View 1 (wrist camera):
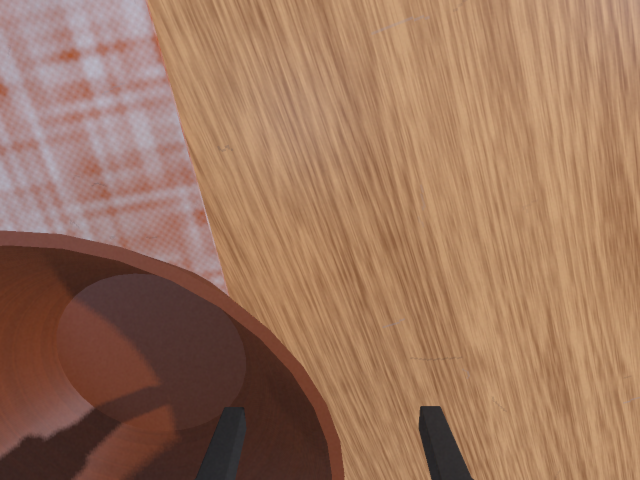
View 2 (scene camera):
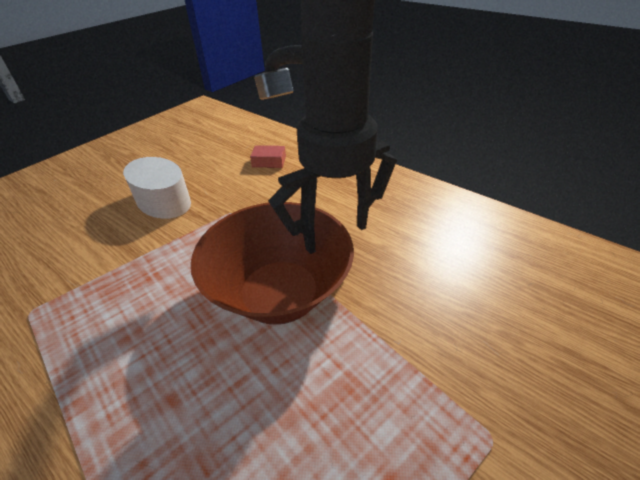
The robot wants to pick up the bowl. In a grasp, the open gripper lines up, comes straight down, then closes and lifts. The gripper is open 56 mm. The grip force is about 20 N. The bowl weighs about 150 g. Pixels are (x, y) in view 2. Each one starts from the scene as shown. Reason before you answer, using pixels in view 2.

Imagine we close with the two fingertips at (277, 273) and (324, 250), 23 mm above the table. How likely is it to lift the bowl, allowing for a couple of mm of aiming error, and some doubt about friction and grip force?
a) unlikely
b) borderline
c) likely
Way in: a finger hits the bowl at (326, 227).
Answer: a

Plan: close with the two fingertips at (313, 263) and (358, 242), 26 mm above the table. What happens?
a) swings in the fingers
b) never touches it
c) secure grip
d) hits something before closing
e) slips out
Way in: clear.
The fingers overlap it by 32 mm from their tips.
Width at the pads: 24 mm
Once gripped, the pads press on it about 20° from head-on.
Weight: about 150 g
Center of mass: (276, 274), 63 mm horizontally from the middle of where it's gripped
That's more twist than the pads can resist.
Answer: a
